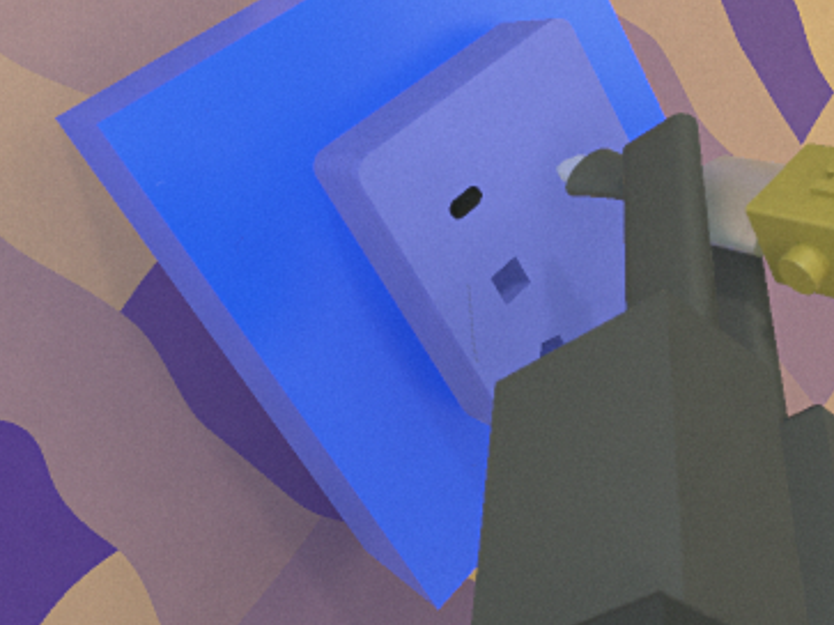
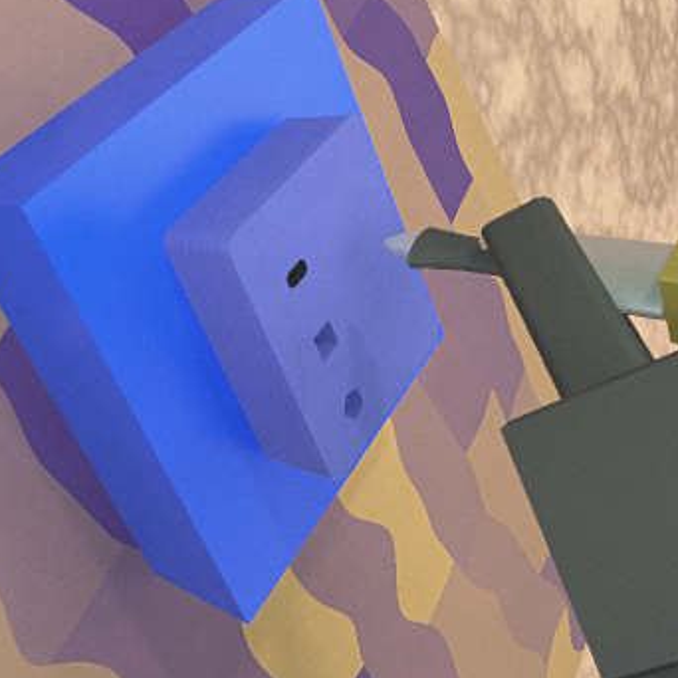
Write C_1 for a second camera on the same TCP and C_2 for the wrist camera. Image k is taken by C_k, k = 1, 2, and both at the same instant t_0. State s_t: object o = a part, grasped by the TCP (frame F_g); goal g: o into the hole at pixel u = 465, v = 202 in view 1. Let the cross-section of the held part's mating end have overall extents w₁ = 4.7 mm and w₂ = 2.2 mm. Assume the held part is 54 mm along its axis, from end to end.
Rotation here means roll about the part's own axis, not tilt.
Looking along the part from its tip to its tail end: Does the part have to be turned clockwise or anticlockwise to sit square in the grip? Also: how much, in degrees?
clockwise, 23°
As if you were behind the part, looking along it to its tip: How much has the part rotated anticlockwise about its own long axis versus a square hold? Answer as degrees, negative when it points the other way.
-23
